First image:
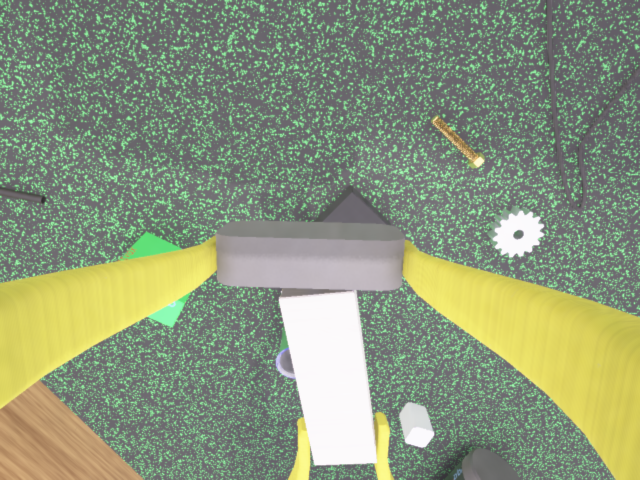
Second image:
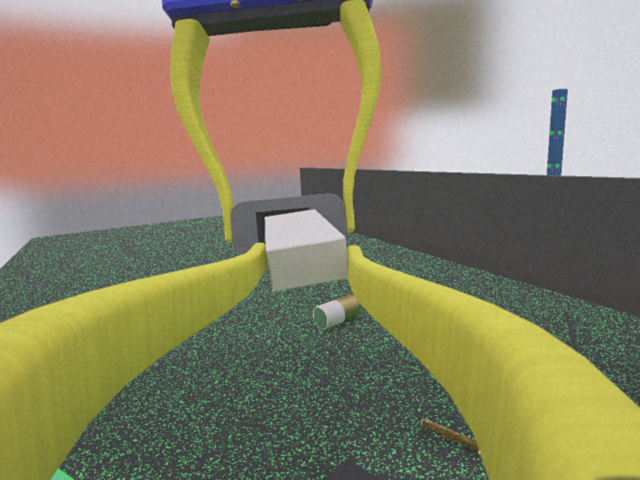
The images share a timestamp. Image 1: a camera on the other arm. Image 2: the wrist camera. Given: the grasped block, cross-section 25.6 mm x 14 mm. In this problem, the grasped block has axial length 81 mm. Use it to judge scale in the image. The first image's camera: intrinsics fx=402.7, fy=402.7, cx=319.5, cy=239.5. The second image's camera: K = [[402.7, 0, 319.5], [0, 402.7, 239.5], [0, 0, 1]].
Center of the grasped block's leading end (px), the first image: (317, 284)
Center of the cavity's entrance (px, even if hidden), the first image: (304, 274)
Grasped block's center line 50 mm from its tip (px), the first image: (336, 394)
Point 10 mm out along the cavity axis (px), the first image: (303, 301)
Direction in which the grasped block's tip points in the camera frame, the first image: [-0.15, -0.91, -0.38]
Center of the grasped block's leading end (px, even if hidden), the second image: (292, 226)
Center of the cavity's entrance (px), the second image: (283, 225)
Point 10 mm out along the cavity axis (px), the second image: (281, 225)
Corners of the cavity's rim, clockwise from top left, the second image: (255, 212), (309, 207), (312, 239), (258, 244)
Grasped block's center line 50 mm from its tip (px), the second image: (300, 245)
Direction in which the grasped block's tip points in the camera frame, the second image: [-0.14, -0.18, 0.97]
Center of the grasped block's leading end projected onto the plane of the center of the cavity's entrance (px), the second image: (292, 226)
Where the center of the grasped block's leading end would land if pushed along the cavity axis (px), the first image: (317, 274)
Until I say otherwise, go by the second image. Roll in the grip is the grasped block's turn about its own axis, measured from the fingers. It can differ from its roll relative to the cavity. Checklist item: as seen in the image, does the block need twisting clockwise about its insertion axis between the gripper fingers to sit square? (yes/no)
Yes
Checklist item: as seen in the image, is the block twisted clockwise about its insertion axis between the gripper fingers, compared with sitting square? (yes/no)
No
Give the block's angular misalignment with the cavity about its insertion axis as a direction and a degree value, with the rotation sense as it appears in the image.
anticlockwise 3.4 deg
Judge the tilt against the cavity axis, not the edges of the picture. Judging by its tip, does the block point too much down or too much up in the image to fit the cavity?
up
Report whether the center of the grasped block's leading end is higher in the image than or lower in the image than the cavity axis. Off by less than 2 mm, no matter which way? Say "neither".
neither
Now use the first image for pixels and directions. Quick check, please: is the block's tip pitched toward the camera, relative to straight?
Yes
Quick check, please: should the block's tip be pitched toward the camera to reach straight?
No
